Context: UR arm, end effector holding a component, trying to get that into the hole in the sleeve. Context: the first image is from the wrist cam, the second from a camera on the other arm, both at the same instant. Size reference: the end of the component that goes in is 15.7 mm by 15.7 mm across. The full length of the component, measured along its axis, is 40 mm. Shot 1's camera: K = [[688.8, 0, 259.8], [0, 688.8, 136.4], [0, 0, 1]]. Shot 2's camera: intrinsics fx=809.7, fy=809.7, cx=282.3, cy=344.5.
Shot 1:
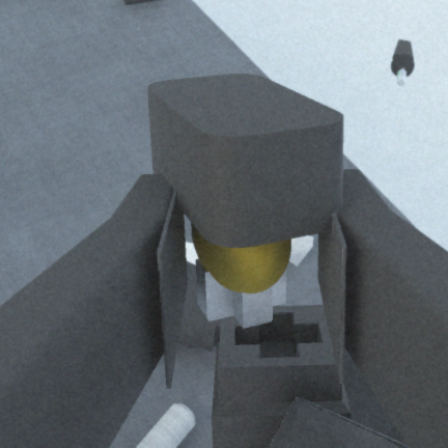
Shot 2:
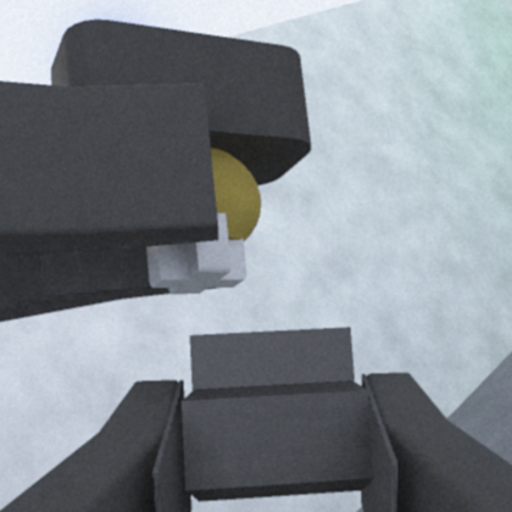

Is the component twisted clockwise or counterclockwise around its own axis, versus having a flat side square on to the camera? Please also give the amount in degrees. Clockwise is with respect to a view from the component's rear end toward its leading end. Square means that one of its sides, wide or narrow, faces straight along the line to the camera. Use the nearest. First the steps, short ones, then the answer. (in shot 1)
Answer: Across its leading end, its midline runs from (204, 314) to (278, 296)
Square to the camera, that would run from (202, 306) to (281, 303)
So it's rolled about 21° counterclockwise
Answer: 21° counterclockwise
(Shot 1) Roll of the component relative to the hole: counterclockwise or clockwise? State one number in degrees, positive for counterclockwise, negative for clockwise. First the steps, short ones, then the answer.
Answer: Across its leading end, its midline runs from (204, 314) to (278, 296)
Matched to the hole, that would run from (202, 306) to (281, 304)
So it's rolled about 22° counterclockwise
Answer: 22
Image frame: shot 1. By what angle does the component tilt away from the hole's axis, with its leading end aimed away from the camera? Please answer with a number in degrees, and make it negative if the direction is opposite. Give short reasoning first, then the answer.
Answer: If it were straight, the component would be seen about 62° from end-on
It's seen about 60° from end-on
Its rear end leans 62 - 60 = 2° towards the camera, so its leading end points away from the camera
Answer: 2
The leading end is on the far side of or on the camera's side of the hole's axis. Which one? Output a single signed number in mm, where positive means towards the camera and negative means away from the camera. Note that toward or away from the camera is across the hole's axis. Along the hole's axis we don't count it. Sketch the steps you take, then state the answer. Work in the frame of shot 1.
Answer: Shot 1: leading end at (242, 305), hole at (277, 333)
Shot 2: leading end at (199, 283), hole at (266, 343)
Let g be the gap along the axis, d the offset away from shot 1's camera, and s the offset to the right in shot 1
s ≈ -6.8 mm
In shot 1 it looks 5.2 mm out along the axis: 0.87 g + 0.5 d + 0.01 s = 5.2
In shot 2 it looks -10.9 mm across the axis (right is positive): 1.0 d + 0.05 s = -10.9
Solving: g = 12.1 mm, d = -10.6 mm
Answer: 10.6
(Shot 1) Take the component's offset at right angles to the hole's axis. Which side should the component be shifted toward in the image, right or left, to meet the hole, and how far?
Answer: Right, 6.8 mm
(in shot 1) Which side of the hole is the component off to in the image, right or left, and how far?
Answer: Left, 6.8 mm
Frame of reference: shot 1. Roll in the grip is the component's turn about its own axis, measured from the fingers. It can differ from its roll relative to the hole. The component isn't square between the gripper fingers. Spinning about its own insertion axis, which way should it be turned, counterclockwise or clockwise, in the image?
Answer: clockwise
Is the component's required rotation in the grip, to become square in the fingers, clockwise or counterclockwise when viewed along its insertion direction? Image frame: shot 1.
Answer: Clockwise
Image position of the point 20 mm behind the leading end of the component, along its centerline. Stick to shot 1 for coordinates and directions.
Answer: (239, 206)
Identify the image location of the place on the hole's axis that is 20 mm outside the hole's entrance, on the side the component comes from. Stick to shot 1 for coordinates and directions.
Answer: (276, 243)
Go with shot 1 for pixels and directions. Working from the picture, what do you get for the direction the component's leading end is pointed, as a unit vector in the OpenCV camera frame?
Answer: [0.02, 0.96, 0.29]
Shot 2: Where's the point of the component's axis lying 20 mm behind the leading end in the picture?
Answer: (188, 172)
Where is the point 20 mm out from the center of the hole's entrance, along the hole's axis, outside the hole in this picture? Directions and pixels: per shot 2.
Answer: (259, 224)
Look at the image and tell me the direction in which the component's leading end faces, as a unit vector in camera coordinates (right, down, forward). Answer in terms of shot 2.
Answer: [0.11, 0.98, -0.15]
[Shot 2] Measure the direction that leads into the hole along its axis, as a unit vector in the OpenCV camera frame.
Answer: [0.06, 0.99, -0.15]
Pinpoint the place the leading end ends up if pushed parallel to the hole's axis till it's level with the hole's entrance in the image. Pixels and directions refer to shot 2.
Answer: (202, 353)
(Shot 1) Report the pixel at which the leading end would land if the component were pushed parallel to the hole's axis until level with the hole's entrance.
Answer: (243, 362)
